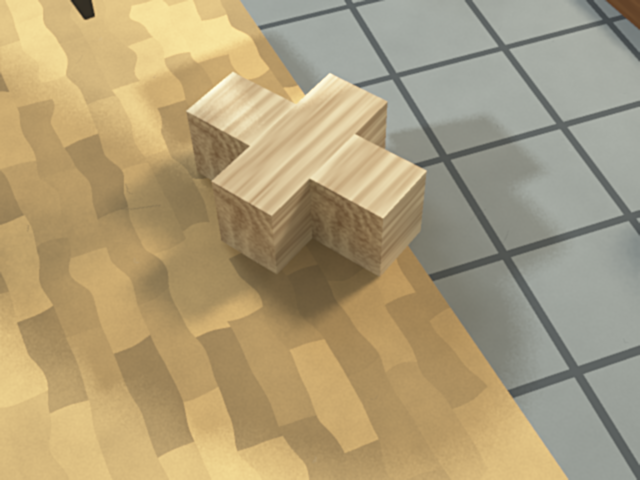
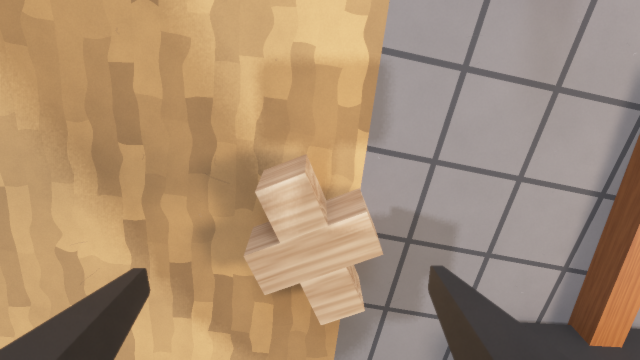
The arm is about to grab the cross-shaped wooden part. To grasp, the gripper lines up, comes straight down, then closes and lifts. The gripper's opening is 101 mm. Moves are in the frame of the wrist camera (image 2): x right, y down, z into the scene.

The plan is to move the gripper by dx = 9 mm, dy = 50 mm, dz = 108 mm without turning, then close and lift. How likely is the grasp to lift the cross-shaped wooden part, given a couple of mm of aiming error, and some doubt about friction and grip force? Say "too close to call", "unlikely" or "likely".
unlikely

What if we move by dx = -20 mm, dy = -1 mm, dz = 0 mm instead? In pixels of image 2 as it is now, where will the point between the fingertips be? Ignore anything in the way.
(232, 274)

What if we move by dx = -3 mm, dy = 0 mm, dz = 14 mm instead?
(284, 269)
